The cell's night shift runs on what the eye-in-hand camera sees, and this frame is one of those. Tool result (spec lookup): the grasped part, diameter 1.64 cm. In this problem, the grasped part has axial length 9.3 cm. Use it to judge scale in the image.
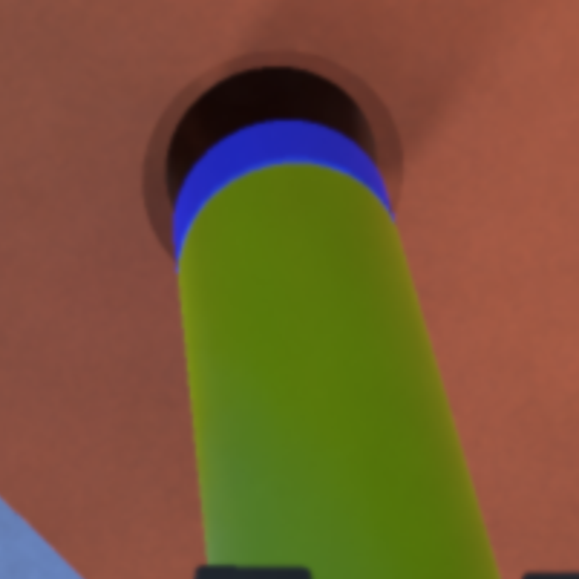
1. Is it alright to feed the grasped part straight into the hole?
Yes. It's lined up and straight, so guide it straight in.

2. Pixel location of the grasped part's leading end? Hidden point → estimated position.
(280,219)

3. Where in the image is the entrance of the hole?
(272,178)

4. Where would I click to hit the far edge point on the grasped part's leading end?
(296,304)

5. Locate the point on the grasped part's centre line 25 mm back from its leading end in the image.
(308,364)

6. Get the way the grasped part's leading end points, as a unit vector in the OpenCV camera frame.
[0.01, -0.56, 0.83]

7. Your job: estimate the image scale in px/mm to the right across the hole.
12.7

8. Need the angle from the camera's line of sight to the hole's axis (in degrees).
22°

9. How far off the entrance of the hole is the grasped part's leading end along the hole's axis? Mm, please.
8 mm

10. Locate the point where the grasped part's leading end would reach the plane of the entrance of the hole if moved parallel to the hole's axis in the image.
(273,179)

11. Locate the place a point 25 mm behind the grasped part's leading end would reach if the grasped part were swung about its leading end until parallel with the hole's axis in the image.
(307,364)
